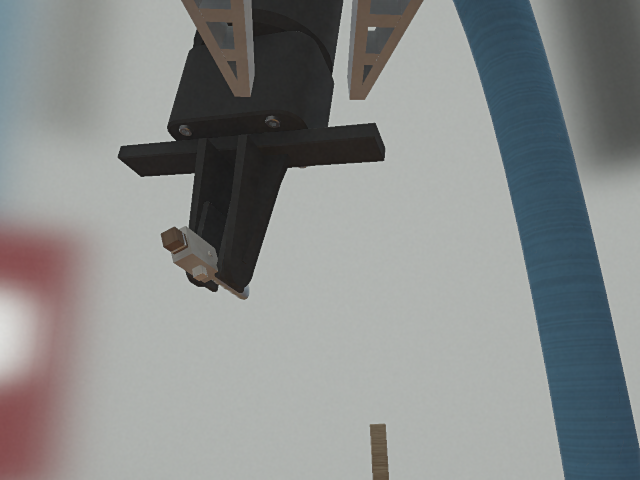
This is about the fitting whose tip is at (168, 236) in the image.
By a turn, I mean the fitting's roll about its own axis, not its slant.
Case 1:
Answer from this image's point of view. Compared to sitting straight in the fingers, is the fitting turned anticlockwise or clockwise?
Anticlockwise
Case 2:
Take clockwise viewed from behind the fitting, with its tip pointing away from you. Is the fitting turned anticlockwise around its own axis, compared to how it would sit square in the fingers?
No
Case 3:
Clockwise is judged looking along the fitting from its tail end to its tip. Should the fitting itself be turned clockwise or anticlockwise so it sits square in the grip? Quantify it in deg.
Anticlockwise, 27.8°
